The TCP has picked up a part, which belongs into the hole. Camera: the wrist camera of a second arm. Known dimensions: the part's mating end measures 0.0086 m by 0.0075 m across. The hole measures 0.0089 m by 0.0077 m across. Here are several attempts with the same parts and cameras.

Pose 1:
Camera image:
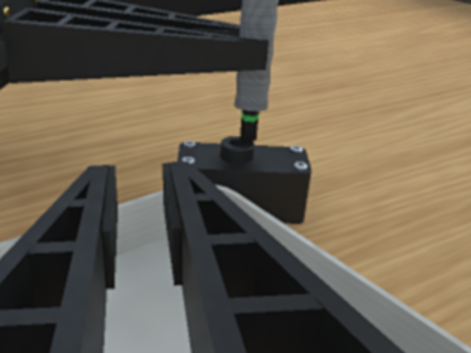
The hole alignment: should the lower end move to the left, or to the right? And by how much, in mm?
left, 5 mm
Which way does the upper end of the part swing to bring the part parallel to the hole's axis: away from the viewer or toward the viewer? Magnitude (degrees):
away, 3°
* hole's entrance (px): [237, 142]

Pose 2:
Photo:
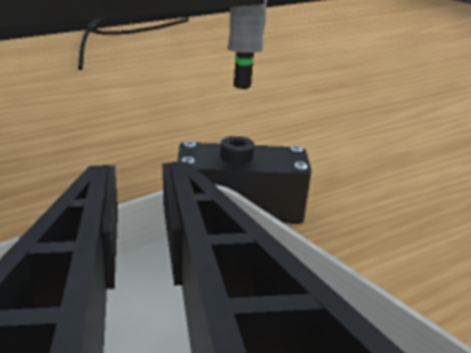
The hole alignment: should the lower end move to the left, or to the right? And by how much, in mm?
0 mm
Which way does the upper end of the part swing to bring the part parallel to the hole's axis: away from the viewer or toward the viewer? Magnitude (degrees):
0°
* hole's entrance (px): [237, 142]

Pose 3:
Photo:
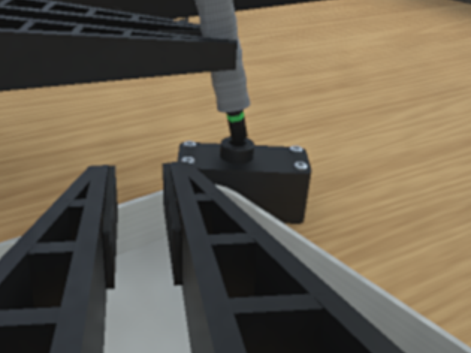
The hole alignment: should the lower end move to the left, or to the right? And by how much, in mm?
left, 1 mm
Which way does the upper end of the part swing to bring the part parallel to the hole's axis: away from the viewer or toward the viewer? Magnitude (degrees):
away, 7°
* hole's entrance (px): [237, 142]

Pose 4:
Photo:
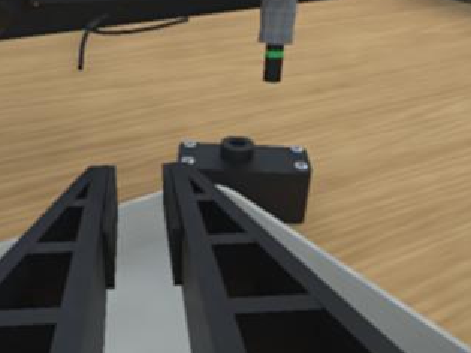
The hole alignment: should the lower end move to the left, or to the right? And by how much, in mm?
left, 14 mm
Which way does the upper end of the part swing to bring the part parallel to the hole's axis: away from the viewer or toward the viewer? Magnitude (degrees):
toward, 7°
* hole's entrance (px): [237, 142]

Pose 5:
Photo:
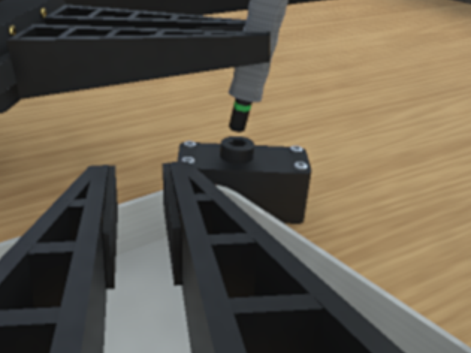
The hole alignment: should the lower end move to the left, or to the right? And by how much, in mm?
right, 1 mm
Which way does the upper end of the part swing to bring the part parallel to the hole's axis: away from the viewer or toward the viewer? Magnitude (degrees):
away, 4°
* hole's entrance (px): [237, 142]

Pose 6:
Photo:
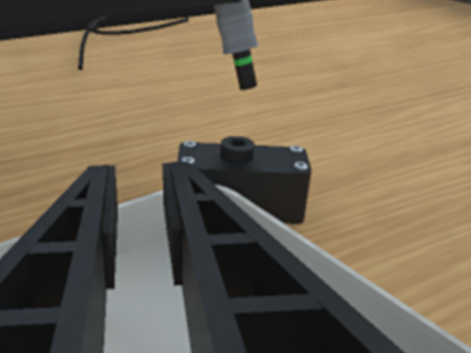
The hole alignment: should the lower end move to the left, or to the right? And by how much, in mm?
left, 3 mm
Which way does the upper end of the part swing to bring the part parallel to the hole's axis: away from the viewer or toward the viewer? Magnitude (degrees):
toward, 8°
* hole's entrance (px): [237, 142]

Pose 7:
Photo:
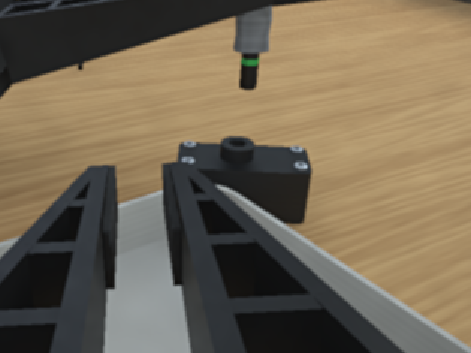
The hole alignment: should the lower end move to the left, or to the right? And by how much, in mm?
left, 3 mm
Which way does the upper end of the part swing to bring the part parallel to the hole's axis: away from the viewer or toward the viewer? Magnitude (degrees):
0°
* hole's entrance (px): [237, 142]

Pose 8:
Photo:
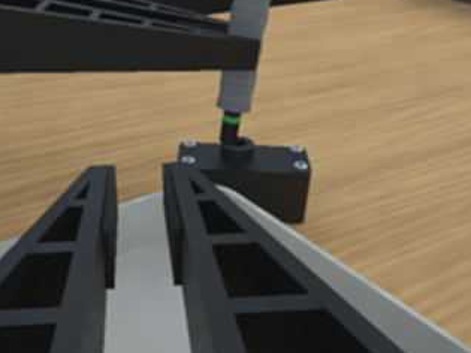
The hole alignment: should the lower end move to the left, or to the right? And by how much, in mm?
right, 5 mm
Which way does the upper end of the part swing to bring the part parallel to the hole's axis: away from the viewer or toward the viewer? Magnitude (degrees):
away, 1°
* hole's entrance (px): [237, 142]
